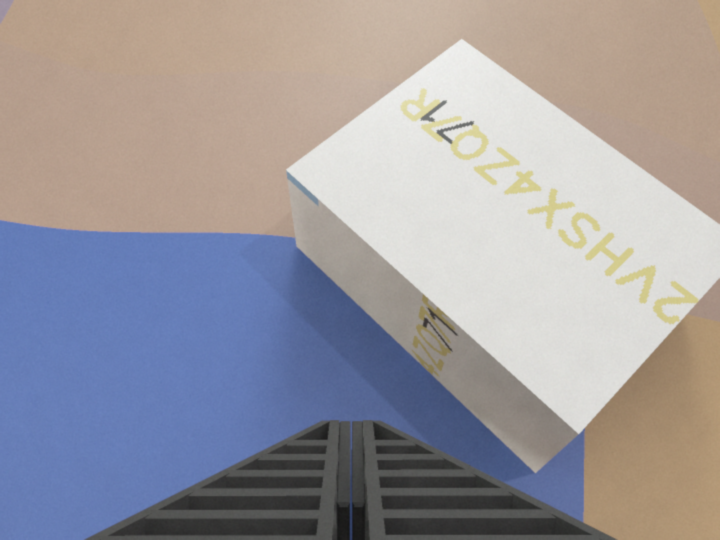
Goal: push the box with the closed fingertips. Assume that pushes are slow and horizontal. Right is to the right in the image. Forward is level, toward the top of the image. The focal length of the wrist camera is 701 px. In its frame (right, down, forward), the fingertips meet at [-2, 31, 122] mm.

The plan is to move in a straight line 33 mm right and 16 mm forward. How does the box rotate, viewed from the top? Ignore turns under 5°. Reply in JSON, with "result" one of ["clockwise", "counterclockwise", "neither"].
{"result": "counterclockwise"}
